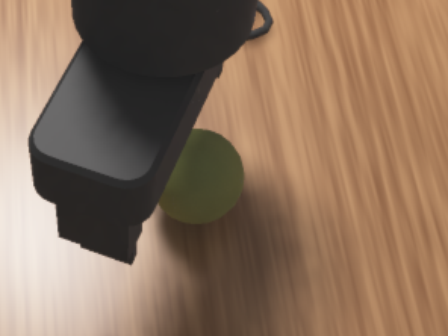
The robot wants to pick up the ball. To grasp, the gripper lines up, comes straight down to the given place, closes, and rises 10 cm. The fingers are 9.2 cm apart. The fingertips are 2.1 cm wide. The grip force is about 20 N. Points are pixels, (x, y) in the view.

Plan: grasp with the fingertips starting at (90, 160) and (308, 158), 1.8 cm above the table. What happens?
It's held firmly, and lifts cleanly.
